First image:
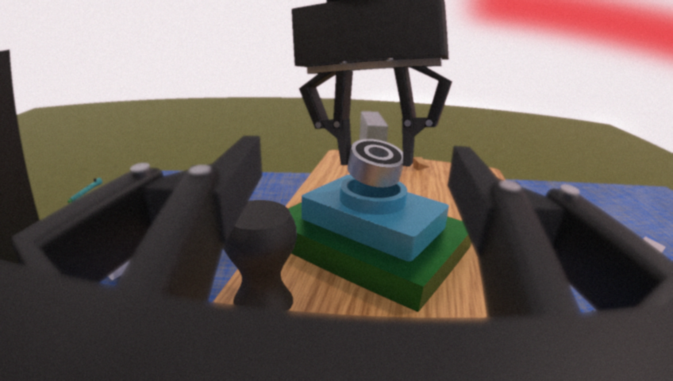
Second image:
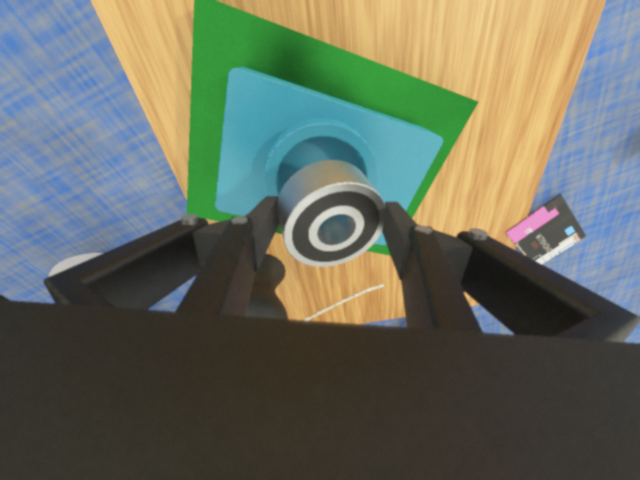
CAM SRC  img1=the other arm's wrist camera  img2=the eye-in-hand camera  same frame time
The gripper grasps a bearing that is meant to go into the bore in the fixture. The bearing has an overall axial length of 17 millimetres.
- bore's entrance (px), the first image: (373, 186)
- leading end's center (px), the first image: (373, 171)
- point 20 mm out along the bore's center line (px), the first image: (376, 162)
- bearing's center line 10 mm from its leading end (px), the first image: (376, 160)
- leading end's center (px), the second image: (324, 204)
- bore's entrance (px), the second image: (321, 183)
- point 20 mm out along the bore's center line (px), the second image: (326, 203)
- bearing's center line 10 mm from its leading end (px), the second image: (331, 218)
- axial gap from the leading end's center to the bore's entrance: 13.5 mm
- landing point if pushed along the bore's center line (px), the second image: (321, 191)
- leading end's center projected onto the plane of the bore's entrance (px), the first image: (372, 188)
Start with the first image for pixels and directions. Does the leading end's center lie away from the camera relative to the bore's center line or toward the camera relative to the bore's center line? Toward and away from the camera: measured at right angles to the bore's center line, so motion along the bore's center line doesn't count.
toward
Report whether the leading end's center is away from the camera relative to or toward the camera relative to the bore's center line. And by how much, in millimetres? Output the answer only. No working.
toward, 3.7 mm
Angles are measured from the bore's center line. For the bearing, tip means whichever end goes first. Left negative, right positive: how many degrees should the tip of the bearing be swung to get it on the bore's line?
7.9°
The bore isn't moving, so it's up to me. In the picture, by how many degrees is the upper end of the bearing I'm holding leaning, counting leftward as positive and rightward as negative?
-7.9°
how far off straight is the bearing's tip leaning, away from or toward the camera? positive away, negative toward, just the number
+10.0°
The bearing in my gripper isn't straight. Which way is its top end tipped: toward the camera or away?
Toward the camera.
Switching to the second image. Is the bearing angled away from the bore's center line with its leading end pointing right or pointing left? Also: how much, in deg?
left, 8.0°
